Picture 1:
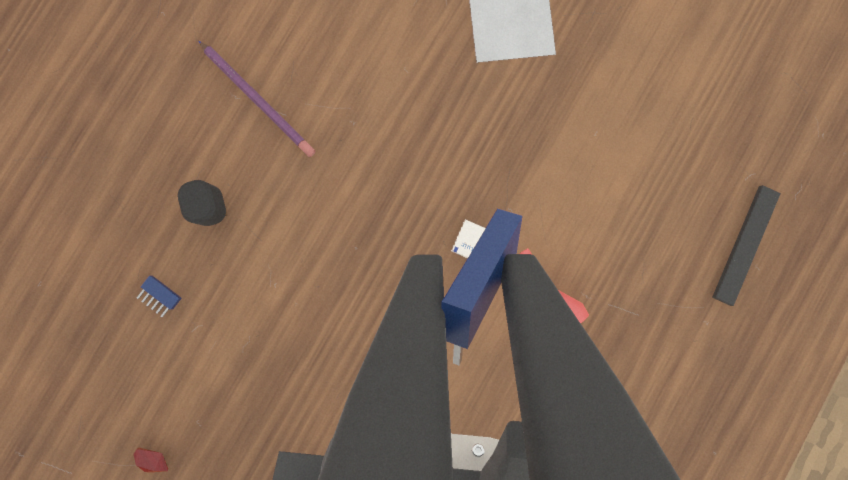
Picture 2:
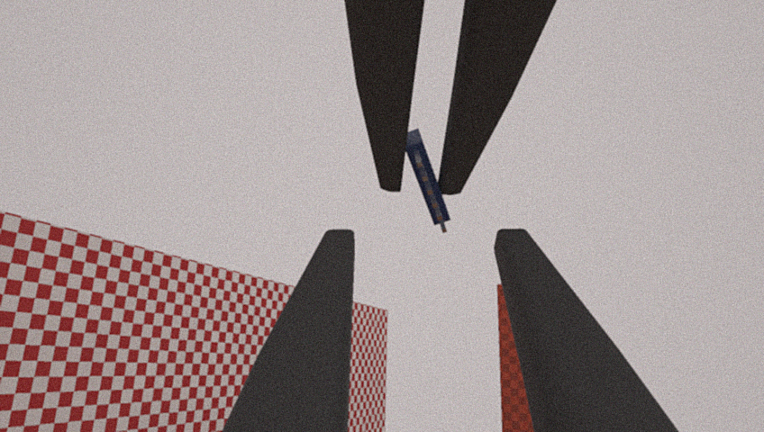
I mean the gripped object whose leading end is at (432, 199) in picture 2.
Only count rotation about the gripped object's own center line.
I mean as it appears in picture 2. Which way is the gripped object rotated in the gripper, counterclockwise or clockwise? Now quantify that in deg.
counterclockwise, 26°

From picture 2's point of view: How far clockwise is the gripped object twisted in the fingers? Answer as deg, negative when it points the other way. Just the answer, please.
-26
